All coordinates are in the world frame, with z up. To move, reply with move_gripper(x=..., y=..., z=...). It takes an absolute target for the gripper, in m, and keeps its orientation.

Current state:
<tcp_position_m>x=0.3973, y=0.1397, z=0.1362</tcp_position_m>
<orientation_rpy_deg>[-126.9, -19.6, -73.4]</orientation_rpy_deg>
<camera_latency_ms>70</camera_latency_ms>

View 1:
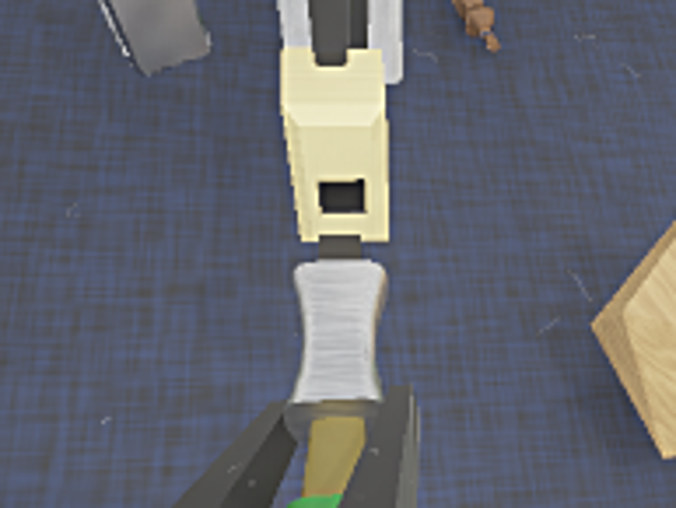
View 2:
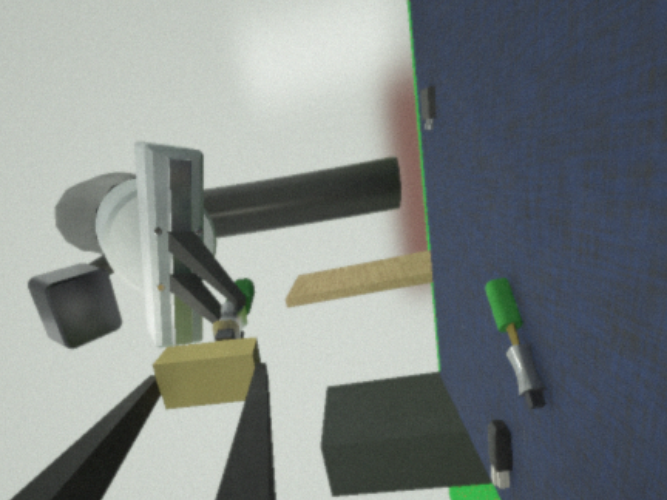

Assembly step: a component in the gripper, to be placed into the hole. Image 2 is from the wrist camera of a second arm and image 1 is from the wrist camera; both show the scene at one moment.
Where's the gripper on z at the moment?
0.1362 m
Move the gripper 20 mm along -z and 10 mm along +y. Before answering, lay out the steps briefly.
Now at x=0.3973, y=0.1397, z=0.1362
Move by x=0.0000, y=0.0100, z=-0.0200
x: 0.3973 + 0.0000 = 0.3973
y: 0.1397 + 0.0100 = 0.1497
z: 0.1362 - 0.0200 = 0.1162
So: move_gripper(x=0.3973, y=0.1497, z=0.1162)
